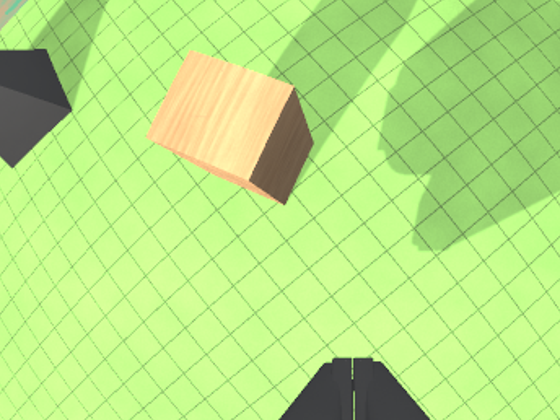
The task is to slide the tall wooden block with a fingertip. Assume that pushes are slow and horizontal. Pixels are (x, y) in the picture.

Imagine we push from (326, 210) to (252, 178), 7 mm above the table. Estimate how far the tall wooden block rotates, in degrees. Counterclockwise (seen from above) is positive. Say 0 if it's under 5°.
-51
